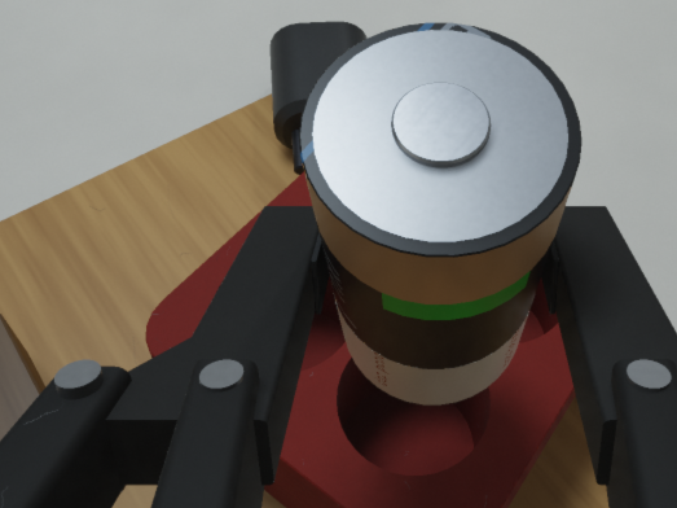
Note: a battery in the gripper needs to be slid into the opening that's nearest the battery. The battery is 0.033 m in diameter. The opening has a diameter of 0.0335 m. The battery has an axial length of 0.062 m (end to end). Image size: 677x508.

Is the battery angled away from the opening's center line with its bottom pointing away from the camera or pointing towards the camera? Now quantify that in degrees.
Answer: Away, 9 degrees
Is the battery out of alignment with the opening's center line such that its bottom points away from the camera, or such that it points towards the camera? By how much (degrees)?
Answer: Away, 9 degrees
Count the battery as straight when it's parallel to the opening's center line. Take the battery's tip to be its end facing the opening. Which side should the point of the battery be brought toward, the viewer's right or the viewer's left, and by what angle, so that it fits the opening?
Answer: The viewer's left, 2°
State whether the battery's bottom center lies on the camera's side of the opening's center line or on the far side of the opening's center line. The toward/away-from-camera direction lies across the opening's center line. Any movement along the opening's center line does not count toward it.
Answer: Far side
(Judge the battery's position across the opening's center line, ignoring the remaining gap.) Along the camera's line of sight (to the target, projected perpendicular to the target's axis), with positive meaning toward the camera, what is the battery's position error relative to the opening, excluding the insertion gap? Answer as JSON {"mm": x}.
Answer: {"mm": -1.0}
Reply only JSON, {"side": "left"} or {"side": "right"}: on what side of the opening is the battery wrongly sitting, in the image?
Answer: {"side": "right"}
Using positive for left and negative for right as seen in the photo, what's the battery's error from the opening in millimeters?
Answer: -1.2 mm
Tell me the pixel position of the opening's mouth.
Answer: (414, 397)
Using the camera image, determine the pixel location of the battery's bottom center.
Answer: (432, 314)
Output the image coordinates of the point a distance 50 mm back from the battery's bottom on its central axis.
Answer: (438, 175)
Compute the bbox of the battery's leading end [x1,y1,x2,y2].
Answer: [342, 234, 521, 405]
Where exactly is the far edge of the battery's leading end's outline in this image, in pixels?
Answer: (443, 235)
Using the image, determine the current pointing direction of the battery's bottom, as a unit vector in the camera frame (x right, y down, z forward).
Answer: [-0.02, 0.52, 0.85]
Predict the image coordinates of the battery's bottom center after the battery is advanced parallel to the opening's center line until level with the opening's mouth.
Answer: (420, 393)
